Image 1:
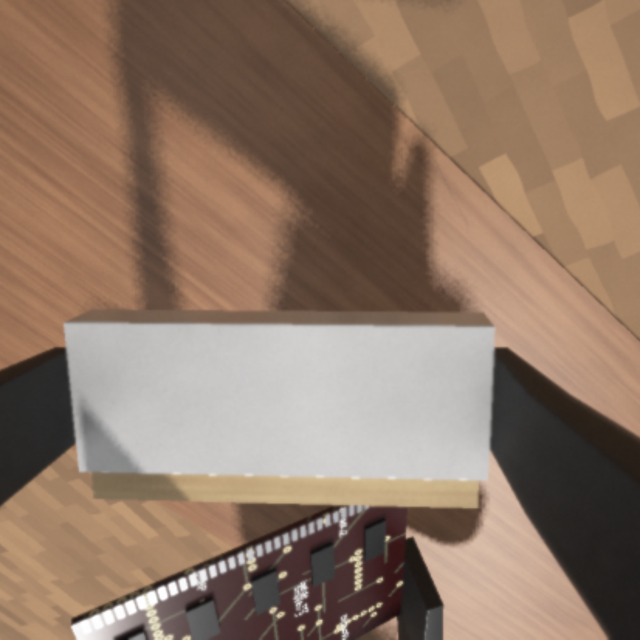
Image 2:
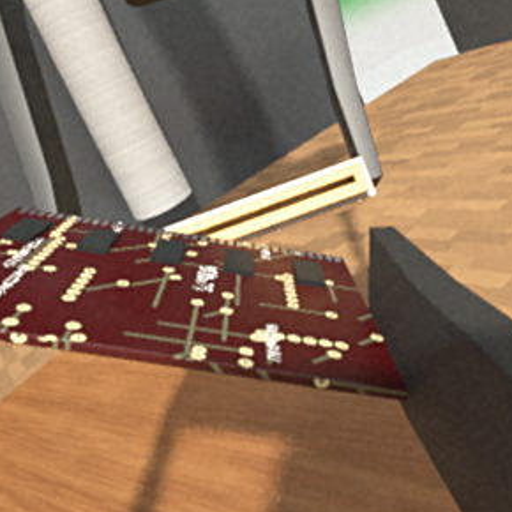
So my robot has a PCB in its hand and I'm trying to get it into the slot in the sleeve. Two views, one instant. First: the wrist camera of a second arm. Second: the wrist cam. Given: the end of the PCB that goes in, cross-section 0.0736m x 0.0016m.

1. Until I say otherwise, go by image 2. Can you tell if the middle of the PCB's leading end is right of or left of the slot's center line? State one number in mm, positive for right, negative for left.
-5.3
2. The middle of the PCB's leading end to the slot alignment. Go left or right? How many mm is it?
right, 5.3 mm
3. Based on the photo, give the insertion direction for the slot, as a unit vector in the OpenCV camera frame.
[0.08, 0.20, 0.98]
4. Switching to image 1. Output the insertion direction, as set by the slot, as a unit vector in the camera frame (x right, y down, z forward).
[0.00, -0.98, -0.18]
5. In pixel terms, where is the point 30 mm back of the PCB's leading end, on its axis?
(271, 619)
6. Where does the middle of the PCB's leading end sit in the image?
(261, 539)
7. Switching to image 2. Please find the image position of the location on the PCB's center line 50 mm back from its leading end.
(142, 333)
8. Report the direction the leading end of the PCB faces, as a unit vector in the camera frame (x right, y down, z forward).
[-0.01, -0.09, 1.00]
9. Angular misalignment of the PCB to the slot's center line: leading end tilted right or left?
left
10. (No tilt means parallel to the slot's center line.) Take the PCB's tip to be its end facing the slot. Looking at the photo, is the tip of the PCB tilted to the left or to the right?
To the left.
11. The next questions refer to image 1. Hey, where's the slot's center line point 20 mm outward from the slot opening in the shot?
(288, 576)
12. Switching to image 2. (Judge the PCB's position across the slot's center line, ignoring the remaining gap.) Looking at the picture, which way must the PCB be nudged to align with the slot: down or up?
Up
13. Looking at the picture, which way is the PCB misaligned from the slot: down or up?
Down
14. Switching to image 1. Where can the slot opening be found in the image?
(285, 493)
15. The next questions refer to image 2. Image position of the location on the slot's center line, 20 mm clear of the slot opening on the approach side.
(197, 227)
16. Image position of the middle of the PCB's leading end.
(181, 235)
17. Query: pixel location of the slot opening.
(211, 230)
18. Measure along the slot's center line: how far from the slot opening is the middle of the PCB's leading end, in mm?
10.8 mm
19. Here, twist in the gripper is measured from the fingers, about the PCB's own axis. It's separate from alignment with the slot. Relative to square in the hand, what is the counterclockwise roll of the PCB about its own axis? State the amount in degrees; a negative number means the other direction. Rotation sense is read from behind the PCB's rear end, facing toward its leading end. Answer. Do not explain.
-9.3
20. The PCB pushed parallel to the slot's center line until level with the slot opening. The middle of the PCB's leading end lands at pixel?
(190, 236)
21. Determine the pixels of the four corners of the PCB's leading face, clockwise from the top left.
(25, 208), (336, 255), (334, 262), (24, 214)
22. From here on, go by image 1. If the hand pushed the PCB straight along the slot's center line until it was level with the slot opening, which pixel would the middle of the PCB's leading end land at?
(259, 493)
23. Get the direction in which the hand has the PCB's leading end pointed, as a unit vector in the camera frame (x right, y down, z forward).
[0.00, -0.88, -0.47]
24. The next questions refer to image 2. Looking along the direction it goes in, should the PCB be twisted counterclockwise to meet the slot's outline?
Yes.
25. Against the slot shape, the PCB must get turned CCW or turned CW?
CCW
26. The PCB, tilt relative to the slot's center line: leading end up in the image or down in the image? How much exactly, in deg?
up, 17.0°
